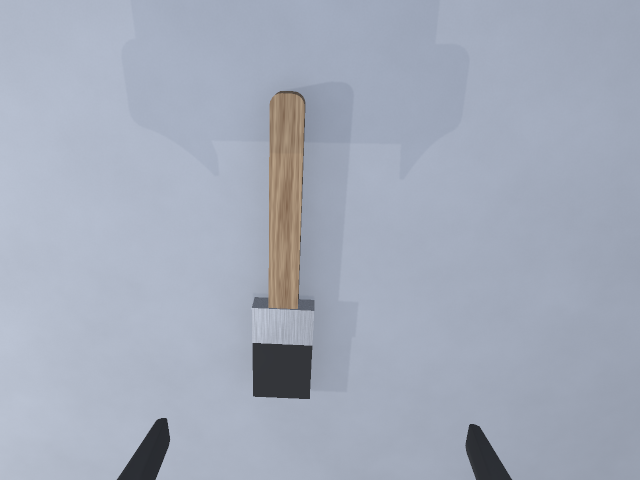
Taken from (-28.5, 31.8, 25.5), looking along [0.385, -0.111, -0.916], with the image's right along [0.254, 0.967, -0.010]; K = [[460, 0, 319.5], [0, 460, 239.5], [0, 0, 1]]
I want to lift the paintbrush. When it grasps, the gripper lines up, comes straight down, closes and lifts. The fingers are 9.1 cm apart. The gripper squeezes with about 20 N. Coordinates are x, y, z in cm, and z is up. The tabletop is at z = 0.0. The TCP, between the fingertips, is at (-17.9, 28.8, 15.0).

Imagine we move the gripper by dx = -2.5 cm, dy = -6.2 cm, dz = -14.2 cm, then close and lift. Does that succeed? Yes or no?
No

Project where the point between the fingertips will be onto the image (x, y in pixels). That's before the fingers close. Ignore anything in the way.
(207, 228)

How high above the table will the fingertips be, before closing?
0.8 cm
